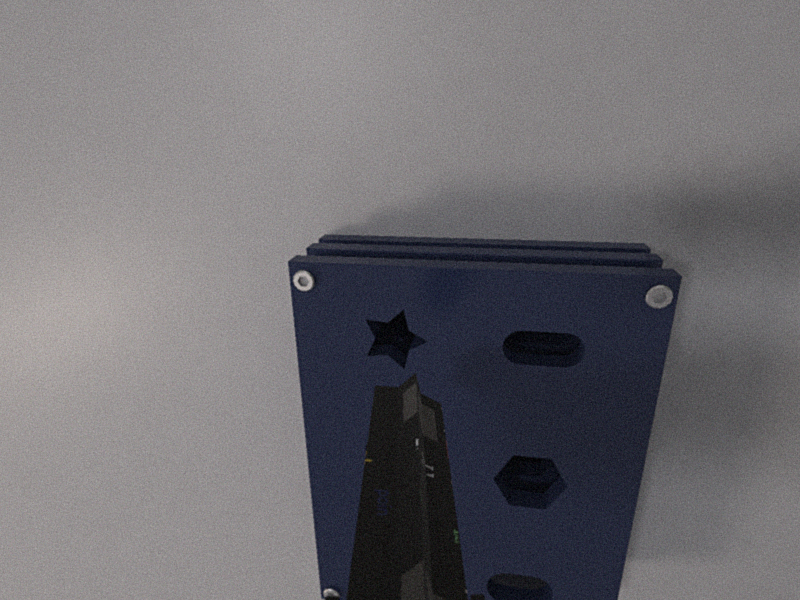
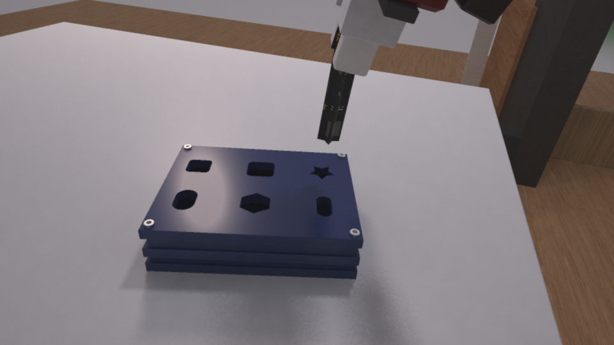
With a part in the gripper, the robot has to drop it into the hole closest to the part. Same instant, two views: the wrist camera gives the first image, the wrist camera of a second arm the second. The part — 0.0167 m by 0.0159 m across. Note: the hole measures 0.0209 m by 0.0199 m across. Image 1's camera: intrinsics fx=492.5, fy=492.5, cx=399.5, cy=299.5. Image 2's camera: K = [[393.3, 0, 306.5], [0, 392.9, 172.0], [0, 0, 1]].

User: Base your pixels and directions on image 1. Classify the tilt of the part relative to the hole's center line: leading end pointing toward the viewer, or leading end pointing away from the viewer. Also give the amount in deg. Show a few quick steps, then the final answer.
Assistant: Leading end at x=405, y=404
50 mm back along its center line: x=403, y=574
If it were straight, that would be at x=348, y=587
The difference has a component of 27.8 px toward the viewer
At about 4.8 px/mm, that's 27.8 / 4.8 = 5.8 mm
Its back end leans asin(5.8 / 50) = 7° that way, so its leading end points away from the viewer
Final answer: away, 7°
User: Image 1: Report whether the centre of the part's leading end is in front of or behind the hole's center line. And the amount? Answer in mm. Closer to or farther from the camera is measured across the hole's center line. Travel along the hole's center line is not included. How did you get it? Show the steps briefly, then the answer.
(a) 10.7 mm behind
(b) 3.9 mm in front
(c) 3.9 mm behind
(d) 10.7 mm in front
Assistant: Image 1: leading end at x=405, y=404, hole at x=393, y=339
Image 2: leading end at x=327, y=137, hole at x=321, y=172
Let g be the gap along the axis, d the offset away from image 1's camera, and s the offset to the right in image 1
s ≈ 9.1 mm
In image 1 it looks 13.1 mm out along the axis: 0.46 g + 0.88 d - 0.06 s = 13.1
In image 2 it looks 26.3 mm out along the axis: 0.85 g + 0.12 d - 0.52 s = 26.3
Solving: g = 37.1 mm, d = -3.9 mm
Final answer: b
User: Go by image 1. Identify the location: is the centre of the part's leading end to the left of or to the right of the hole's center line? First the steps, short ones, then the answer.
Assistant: Leading end at x=405, y=404, hole at x=393, y=339
Gap along the axis ≈ 37.3 mm
Pushed straight in, it lands at x=425, y=338
Its miss has a component of 29.2 px to the right
Scale that way ≈ 3.19 px/mm
Offset = 29.2 / 3.19 = 9.2 mm
Final answer: right
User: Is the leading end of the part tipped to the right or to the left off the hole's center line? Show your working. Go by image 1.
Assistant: Leading end at x=405, y=404
50 mm back along its center line: x=403, y=574
If it were straight, that would be at x=348, y=587
The difference has a component of 45.9 px to the right
At about 6.85 px/mm, that's 45.9 / 6.85 = 6.7 mm
Its back end leans asin(6.7 / 50) = 8° that way, so its leading end points to the left
Final answer: left
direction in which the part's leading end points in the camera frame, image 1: [0.01, -0.29, 0.96]
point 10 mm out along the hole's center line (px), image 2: x=322, y=161
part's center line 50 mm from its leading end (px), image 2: x=340, y=78
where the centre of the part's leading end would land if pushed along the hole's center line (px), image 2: x=323, y=178
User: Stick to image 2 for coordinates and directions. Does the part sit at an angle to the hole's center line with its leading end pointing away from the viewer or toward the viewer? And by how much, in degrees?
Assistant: away, 9°
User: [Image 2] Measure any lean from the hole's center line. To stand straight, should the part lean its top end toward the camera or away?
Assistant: away
